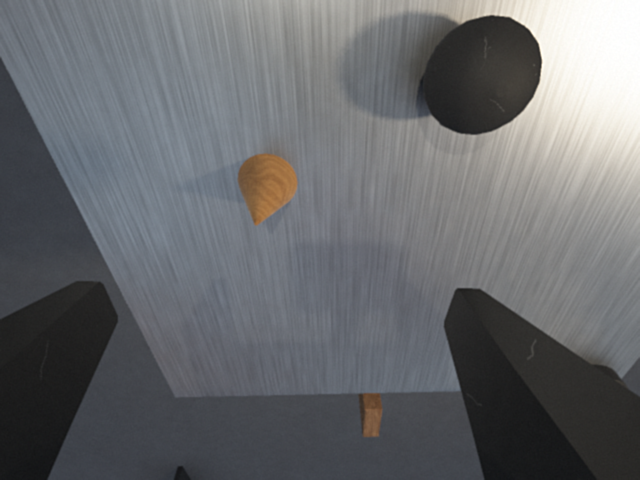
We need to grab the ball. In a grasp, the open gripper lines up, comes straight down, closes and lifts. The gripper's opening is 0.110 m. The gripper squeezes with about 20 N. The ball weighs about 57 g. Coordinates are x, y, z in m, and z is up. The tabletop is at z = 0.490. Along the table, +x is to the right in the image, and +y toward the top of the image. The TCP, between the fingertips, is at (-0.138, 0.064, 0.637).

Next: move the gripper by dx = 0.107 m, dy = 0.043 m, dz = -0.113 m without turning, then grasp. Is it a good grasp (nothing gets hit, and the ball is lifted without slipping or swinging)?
Yes

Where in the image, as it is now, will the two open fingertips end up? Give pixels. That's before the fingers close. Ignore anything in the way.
(395, 84) and (603, 90)

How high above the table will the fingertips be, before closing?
0.034 m

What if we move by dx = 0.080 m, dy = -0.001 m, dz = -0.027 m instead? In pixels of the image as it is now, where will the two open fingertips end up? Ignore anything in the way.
(351, 250) and (628, 256)

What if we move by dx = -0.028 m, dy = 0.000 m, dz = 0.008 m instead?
(4, 319) and (366, 325)

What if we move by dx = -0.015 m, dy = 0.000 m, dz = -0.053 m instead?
(134, 215) and (379, 220)

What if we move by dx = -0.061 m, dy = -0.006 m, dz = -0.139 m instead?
(125, 155) and (291, 159)

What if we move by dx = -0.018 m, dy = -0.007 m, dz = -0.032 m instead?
(111, 256) and (379, 262)

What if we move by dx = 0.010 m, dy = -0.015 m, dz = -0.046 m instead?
(195, 250) and (433, 255)
